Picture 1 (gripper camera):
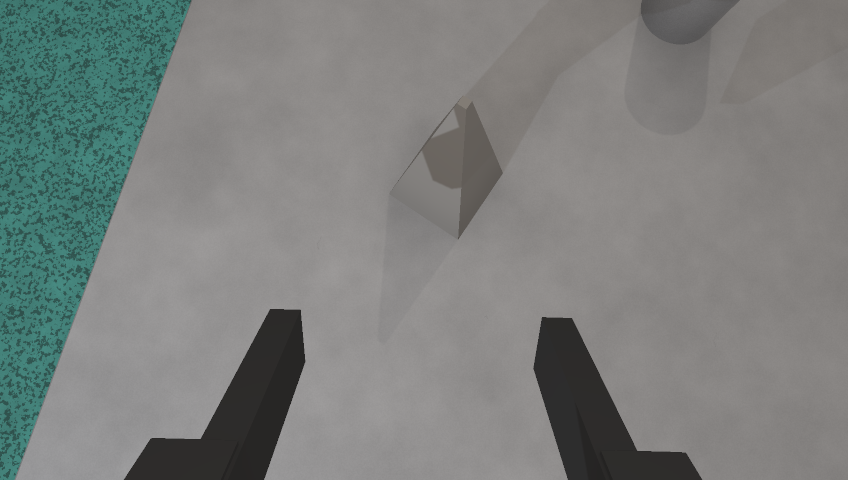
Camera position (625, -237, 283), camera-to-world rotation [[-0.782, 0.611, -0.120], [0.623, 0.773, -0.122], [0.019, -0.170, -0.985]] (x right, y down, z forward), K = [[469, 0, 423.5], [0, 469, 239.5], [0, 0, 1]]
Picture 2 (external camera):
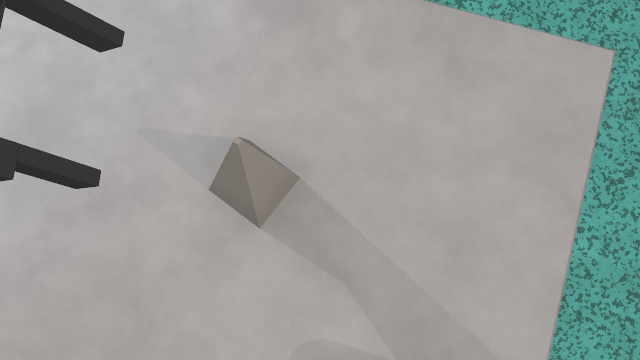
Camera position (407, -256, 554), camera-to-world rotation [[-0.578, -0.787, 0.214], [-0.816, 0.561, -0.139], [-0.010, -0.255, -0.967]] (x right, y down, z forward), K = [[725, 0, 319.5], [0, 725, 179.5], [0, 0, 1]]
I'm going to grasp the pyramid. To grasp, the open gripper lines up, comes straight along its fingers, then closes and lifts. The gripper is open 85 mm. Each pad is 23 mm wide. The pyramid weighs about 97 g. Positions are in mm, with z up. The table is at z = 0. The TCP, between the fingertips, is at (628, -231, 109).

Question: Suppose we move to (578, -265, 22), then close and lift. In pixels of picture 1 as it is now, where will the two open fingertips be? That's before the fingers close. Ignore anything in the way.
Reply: (376, 227) and (525, 232)

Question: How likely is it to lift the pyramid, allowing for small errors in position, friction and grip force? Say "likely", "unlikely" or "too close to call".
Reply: unlikely

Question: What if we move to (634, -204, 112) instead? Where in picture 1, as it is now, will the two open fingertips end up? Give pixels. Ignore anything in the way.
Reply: (333, 408) and (576, 415)

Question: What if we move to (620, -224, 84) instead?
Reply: (342, 333) and (546, 340)
